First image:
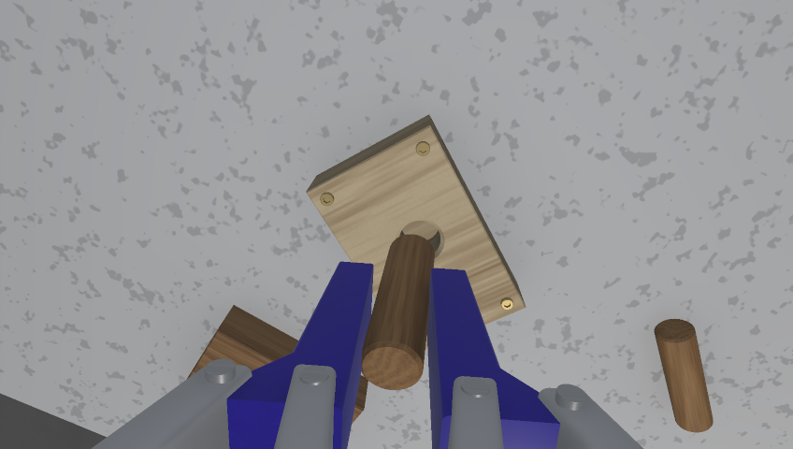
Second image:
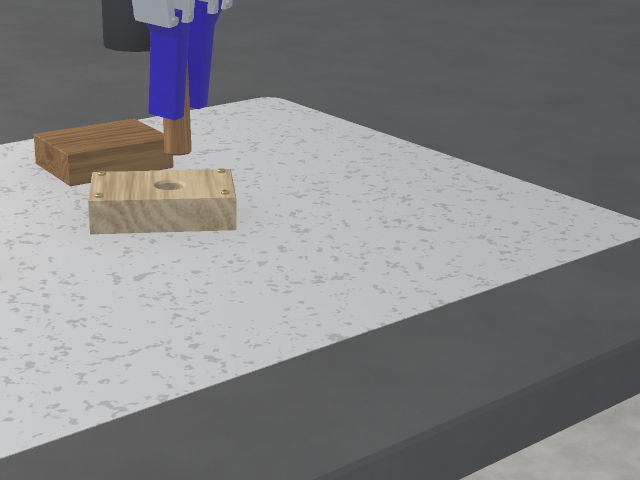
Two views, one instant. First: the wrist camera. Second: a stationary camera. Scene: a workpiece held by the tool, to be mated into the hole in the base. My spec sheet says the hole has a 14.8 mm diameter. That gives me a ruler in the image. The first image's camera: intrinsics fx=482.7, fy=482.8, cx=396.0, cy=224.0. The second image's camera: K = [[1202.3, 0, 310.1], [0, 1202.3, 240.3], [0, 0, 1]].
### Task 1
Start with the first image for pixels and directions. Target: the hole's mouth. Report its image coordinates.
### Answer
(419, 241)

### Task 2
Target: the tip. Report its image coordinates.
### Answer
(411, 252)

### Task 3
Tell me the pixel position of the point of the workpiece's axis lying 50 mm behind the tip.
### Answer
(391, 364)

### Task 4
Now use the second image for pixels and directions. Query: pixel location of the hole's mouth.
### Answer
(169, 184)

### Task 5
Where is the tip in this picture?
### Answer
(178, 153)

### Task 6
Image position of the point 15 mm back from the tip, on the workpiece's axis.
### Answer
(176, 125)

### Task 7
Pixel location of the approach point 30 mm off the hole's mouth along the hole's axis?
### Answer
(168, 131)

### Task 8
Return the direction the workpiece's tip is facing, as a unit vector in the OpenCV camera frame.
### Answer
[0.02, 0.96, 0.27]

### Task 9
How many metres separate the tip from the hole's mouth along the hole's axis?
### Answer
0.0179 m

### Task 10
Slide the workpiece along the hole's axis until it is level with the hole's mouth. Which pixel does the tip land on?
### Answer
(179, 184)

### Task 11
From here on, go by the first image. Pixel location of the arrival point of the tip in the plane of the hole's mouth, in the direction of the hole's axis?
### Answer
(412, 230)

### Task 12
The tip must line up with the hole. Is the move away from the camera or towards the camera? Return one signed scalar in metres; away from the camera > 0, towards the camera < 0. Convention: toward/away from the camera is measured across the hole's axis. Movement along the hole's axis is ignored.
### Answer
+0.0042

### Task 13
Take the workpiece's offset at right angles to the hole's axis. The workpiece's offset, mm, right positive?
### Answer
-2.6 mm

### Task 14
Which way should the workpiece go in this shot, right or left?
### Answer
It should go right.

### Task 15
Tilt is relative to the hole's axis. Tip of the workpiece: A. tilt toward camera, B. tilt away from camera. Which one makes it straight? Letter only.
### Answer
B

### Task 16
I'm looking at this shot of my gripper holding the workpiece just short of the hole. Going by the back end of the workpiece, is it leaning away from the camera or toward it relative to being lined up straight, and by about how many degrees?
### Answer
Away from the camera, 3.8°

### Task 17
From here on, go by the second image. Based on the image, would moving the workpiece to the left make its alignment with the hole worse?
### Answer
No

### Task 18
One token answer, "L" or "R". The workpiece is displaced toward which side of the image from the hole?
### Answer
R
